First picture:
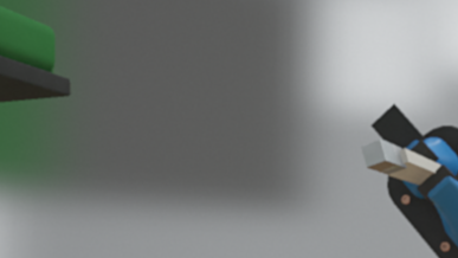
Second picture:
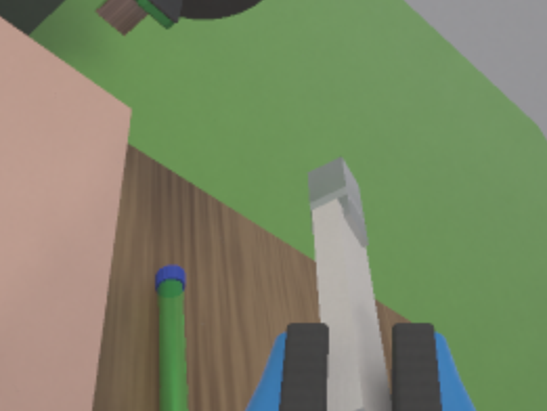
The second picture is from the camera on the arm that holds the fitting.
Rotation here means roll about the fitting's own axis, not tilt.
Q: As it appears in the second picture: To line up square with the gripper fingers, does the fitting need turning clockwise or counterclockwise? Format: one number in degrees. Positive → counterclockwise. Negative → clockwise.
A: -26
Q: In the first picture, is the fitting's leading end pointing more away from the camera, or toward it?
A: toward
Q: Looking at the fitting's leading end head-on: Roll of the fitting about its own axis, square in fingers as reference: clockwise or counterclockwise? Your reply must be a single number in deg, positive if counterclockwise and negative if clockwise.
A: -26
